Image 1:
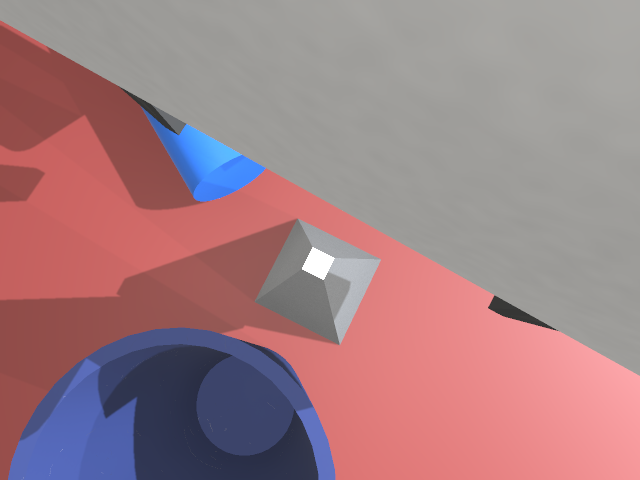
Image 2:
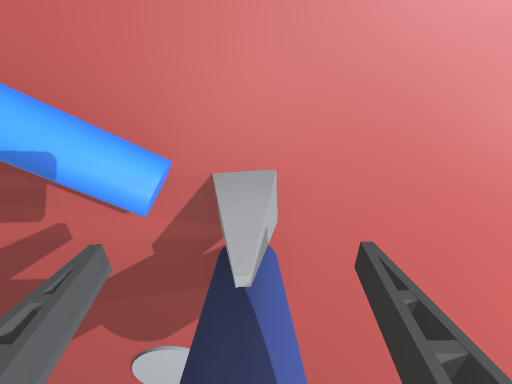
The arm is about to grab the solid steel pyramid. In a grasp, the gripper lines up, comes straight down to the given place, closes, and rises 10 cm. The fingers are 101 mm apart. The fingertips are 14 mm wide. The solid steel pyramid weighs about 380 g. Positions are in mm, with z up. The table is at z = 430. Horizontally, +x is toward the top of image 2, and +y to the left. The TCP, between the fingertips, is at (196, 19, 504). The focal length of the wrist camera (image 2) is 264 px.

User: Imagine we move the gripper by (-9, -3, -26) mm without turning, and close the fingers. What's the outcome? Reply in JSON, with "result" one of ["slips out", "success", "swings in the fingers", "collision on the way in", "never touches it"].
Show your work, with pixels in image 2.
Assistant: Open fingertips: (142, 232) and (341, 230)
Their height above the table: 48 mm
Way in: clear.
The fingers overlap it by 23 mm from their tips.
Width at the pads: 17 mm
Once gripped, the pads press on it about 15° from head-on.
Weight: about 380 g
Center of mass: (245, 216), 6 mm horizontally from the middle of where it's gripped
The pads can hold that.
Answer: {"result": "success"}
